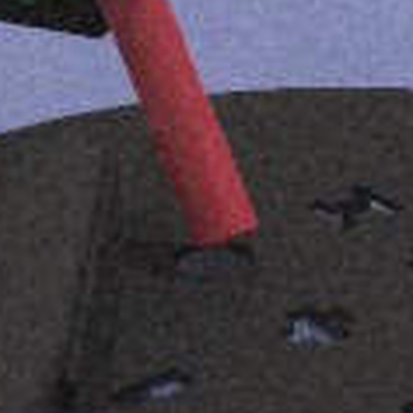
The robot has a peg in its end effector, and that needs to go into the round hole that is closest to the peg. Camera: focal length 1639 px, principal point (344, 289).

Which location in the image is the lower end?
(230, 242)

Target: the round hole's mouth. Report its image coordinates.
(210, 255)

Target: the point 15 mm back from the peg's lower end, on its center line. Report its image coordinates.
(184, 126)

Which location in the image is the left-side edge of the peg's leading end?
(205, 252)

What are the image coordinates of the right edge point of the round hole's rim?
(251, 253)

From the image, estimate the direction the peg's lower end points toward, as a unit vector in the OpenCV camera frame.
[0.37, 0.93, 0.06]

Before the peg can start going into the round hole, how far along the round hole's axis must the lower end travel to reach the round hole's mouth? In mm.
3.2 mm

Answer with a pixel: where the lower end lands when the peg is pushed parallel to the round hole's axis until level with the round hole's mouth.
(232, 265)

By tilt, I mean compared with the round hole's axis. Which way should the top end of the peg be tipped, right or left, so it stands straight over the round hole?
It should be tipped right.

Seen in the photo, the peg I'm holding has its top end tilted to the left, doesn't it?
Yes

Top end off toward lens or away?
away

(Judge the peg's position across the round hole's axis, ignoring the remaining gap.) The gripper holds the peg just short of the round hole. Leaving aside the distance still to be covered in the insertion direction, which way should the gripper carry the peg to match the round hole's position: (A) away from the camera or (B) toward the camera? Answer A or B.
A

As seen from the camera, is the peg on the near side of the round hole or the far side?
near
